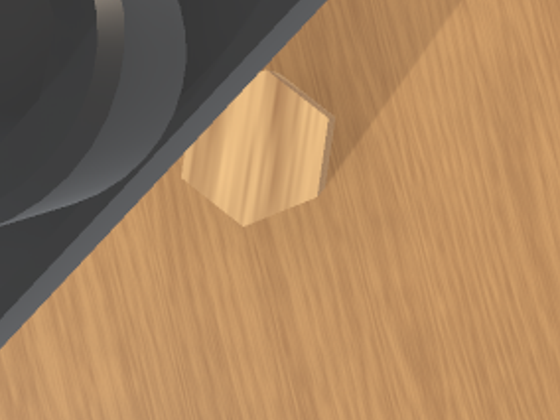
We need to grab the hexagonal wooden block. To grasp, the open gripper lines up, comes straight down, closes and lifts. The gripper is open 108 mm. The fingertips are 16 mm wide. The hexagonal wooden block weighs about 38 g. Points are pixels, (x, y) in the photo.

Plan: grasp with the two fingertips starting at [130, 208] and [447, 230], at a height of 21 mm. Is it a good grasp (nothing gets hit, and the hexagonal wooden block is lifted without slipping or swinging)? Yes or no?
No
